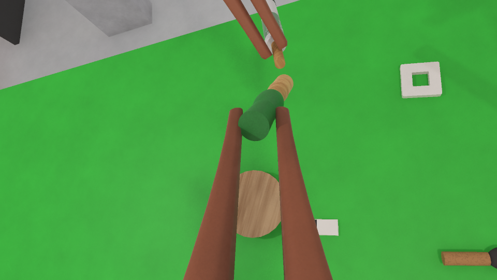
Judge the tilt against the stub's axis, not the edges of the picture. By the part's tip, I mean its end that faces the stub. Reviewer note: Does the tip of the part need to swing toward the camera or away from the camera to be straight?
The tip needs to swing 17° toward the camera.

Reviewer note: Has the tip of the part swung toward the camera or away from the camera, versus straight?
The tip has swung 17° away from the camera.

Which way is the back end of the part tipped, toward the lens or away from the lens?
Toward the lens

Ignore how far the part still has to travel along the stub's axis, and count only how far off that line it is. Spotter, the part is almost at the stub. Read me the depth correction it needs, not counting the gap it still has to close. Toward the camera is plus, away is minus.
+10.6 mm

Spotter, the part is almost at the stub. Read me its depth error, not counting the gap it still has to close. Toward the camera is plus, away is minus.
-10.6 mm

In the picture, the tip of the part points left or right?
right
